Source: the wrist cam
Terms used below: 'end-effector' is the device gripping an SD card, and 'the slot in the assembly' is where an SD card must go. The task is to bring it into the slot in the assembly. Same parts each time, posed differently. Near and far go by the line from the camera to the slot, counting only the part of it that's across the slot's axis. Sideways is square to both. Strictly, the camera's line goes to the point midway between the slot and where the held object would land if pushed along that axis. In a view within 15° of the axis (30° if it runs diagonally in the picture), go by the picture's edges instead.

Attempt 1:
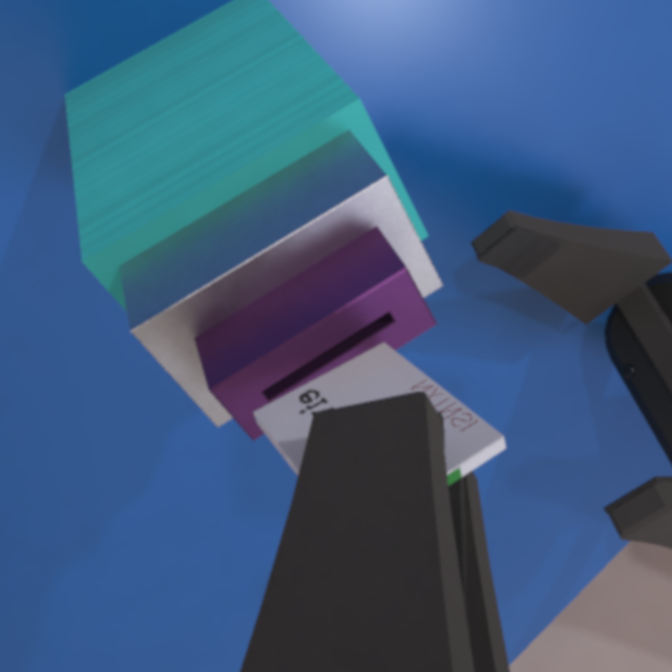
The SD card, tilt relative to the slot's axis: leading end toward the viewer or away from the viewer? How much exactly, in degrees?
9 deg away
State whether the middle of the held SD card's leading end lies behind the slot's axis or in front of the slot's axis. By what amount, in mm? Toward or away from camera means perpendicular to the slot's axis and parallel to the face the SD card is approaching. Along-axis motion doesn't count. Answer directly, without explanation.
0 mm
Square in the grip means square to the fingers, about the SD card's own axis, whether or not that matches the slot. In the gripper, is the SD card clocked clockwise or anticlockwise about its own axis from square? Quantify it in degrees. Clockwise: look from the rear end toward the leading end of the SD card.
17 deg clockwise
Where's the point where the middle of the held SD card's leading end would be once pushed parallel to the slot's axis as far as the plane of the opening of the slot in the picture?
(315, 364)

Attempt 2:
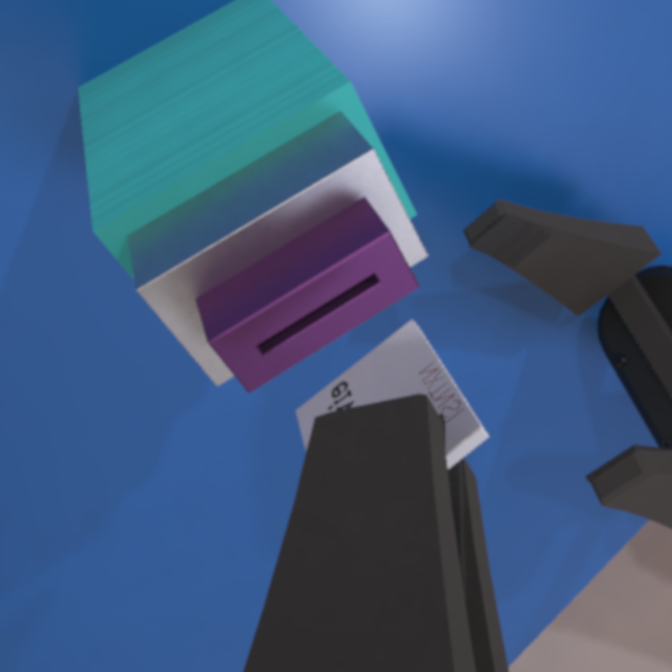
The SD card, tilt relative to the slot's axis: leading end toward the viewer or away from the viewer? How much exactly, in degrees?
13 deg away
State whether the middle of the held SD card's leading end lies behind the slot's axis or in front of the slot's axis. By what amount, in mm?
1 mm behind
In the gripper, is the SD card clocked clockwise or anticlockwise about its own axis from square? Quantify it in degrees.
8 deg anticlockwise
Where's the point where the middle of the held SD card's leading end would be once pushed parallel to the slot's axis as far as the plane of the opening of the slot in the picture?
(329, 313)

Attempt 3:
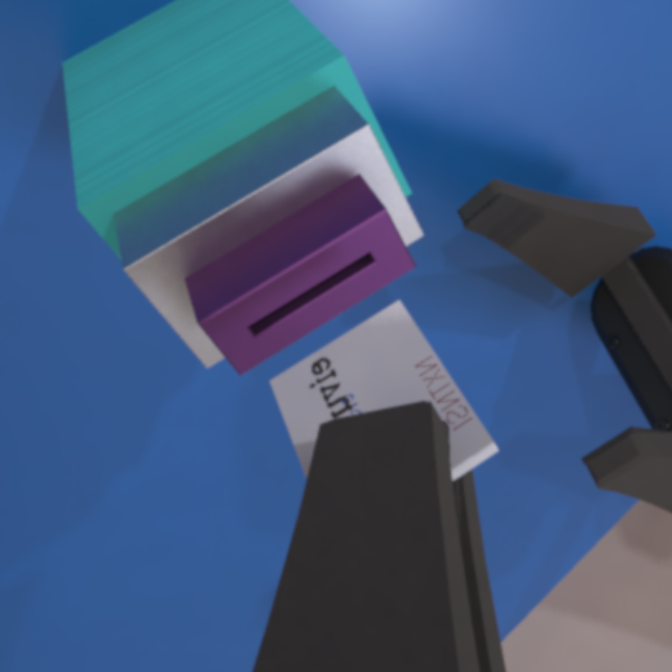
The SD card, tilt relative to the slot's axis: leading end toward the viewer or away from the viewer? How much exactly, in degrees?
0 deg
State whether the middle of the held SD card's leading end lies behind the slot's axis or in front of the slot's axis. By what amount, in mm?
0 mm
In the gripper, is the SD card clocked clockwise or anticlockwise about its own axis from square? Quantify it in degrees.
0 deg
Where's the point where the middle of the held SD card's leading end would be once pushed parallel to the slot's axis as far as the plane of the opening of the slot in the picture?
(312, 294)

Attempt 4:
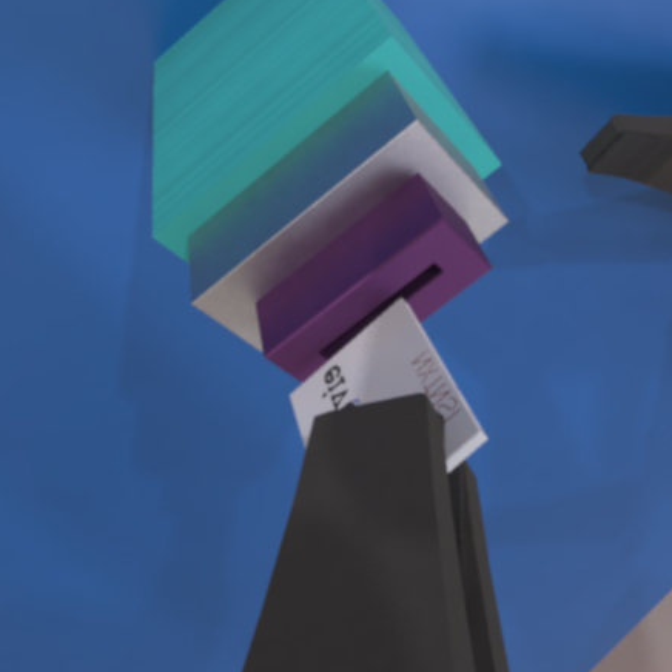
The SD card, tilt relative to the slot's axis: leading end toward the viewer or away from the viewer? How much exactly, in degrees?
6 deg away
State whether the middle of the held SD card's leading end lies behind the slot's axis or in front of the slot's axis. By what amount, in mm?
4 mm behind
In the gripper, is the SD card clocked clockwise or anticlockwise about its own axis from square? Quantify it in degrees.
14 deg anticlockwise
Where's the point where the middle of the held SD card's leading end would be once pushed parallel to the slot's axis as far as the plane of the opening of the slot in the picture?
(346, 341)

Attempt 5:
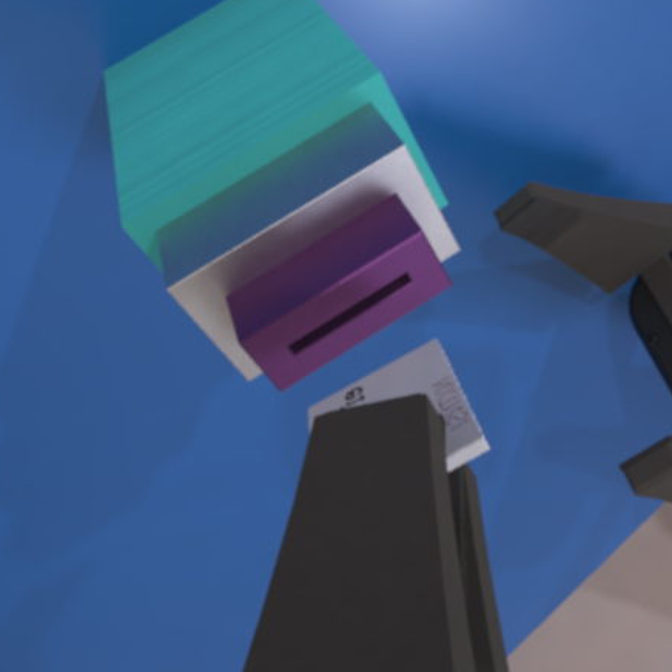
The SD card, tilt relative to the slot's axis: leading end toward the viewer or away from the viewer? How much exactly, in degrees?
21 deg away
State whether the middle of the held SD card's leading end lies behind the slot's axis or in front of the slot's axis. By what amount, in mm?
3 mm behind
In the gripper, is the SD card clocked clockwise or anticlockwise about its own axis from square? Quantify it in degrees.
1 deg anticlockwise
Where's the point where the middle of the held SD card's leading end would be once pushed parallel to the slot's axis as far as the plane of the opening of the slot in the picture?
(352, 329)

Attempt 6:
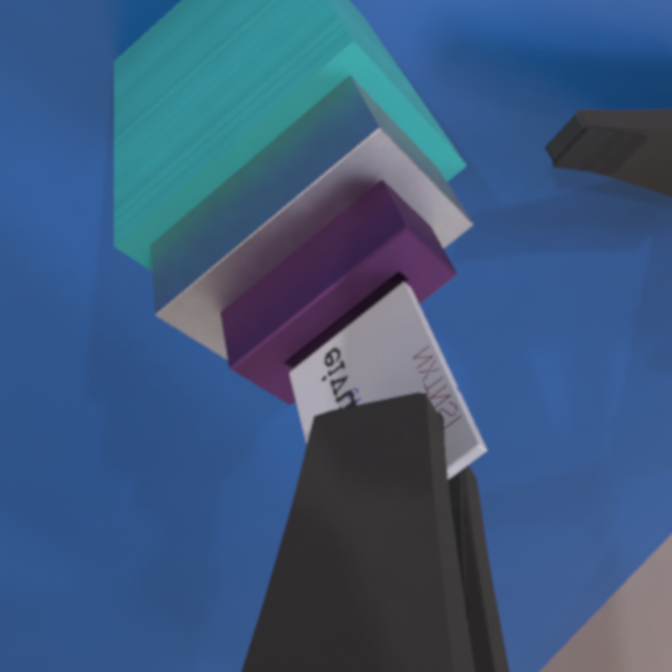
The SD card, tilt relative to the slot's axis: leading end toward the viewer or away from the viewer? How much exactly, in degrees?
0 deg
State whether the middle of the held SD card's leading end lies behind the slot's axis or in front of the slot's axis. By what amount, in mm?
0 mm
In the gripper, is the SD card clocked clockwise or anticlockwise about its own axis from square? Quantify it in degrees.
15 deg anticlockwise
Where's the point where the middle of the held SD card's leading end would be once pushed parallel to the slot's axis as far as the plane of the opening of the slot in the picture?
(346, 321)

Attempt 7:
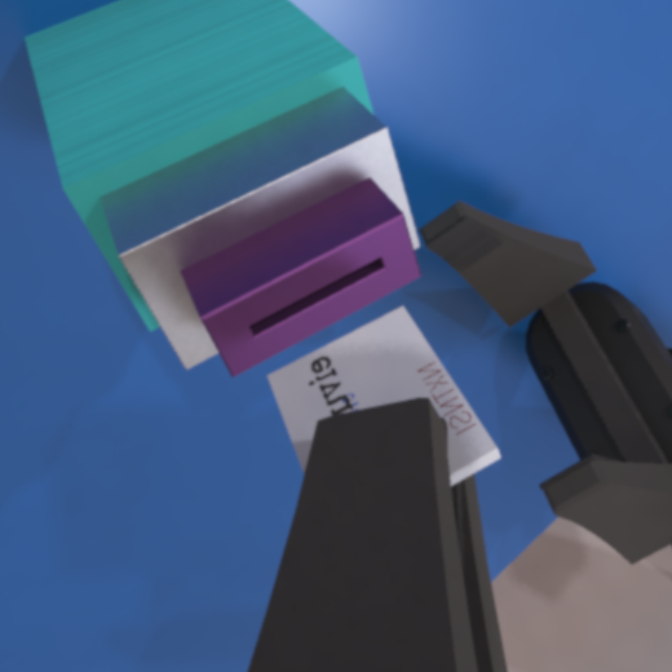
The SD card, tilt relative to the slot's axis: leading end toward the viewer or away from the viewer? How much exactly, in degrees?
3 deg away
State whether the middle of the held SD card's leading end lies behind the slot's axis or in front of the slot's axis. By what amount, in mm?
2 mm behind
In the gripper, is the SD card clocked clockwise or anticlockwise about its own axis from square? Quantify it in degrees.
7 deg clockwise
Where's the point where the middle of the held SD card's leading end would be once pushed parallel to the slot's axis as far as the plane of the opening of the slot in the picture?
(317, 310)

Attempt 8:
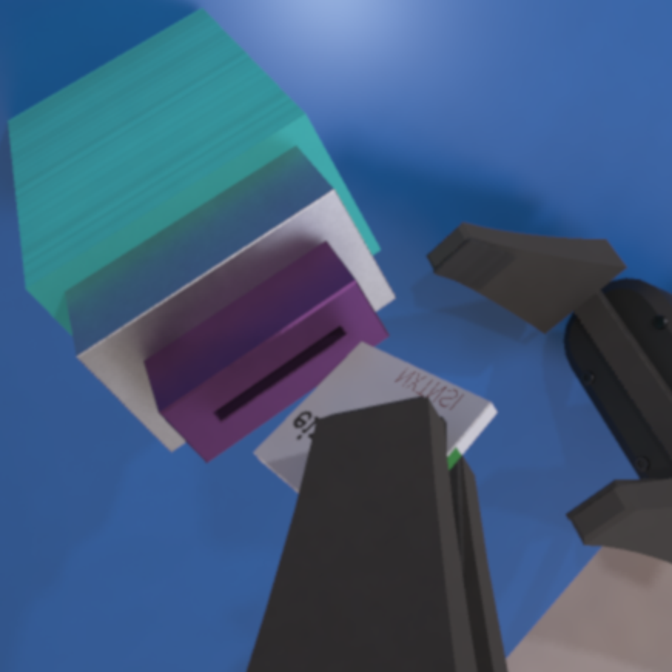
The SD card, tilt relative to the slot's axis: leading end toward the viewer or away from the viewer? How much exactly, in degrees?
14 deg away
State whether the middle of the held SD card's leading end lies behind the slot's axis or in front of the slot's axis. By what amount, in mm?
2 mm behind
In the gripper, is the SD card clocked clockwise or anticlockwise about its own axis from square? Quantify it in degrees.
2 deg clockwise
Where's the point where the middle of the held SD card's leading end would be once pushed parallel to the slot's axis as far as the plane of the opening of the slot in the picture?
(299, 374)
